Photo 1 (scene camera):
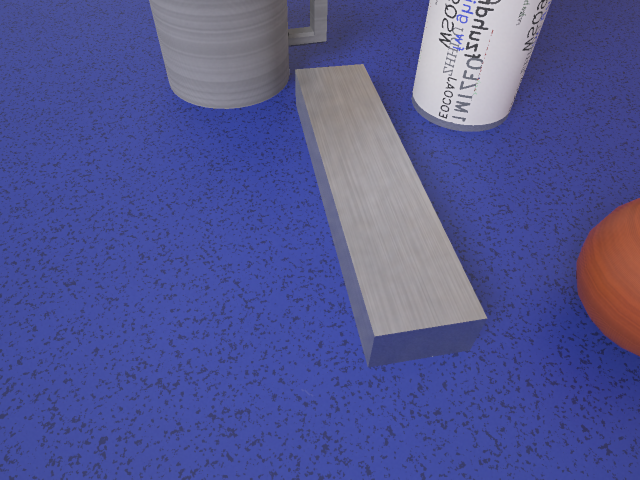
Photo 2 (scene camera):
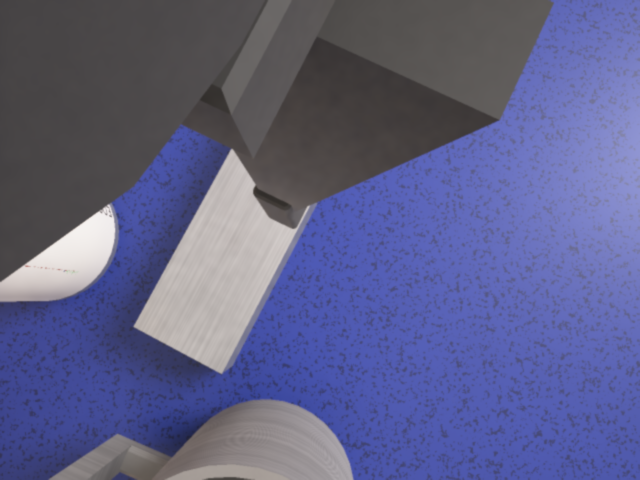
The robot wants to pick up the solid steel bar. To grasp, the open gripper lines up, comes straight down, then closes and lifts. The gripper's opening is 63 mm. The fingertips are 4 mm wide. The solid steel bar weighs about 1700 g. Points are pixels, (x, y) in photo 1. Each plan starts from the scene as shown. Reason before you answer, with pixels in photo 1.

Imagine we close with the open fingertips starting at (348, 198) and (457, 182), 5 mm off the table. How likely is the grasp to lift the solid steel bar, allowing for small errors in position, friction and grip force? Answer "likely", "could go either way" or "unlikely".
Way in: a finger hits the solid steel bar at (339, 173).
Answer: unlikely

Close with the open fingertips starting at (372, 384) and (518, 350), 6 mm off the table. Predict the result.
Way in: clear.
Between the pads: nothing. They close 5 mm to the side of it.
Answer: The fingers miss it, and close on air.
